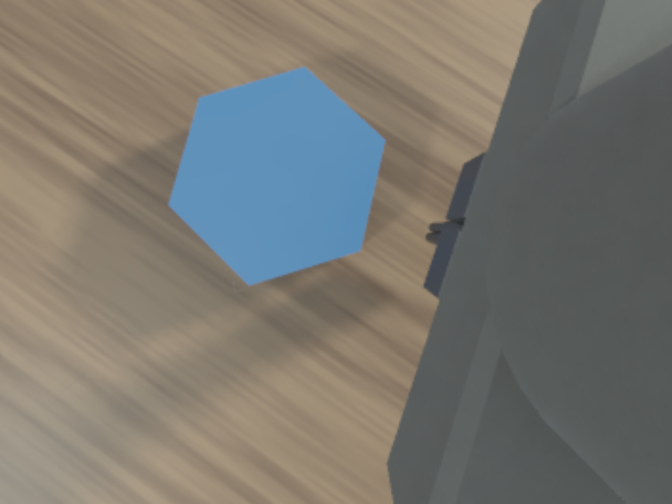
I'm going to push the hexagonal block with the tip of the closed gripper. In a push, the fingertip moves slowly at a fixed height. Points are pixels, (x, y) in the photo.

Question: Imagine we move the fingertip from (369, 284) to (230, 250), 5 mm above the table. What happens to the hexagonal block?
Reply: It slides, and turns clockwise by about 25° (seen from above).
